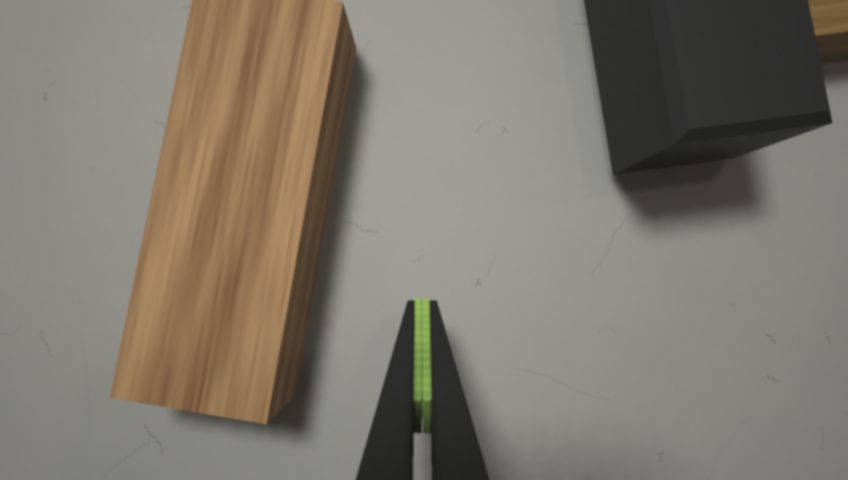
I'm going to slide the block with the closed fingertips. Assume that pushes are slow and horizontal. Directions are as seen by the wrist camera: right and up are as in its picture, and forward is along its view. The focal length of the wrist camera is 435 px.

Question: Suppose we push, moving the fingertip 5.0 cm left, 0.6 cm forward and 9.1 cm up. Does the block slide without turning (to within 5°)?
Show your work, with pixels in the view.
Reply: The push goes from (422, 314) to (271, 40).
In the view, it goes mostly up.
The center of mass is at (248, 201). Projected to the push's height, it's at (238, 196).
The push's line passes right of the center of mass.
Pushing up, right of the center of mass, turns it counterclockwise.
Answer: No.

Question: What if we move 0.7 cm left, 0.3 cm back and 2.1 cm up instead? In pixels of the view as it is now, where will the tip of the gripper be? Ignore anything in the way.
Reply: (399, 250)
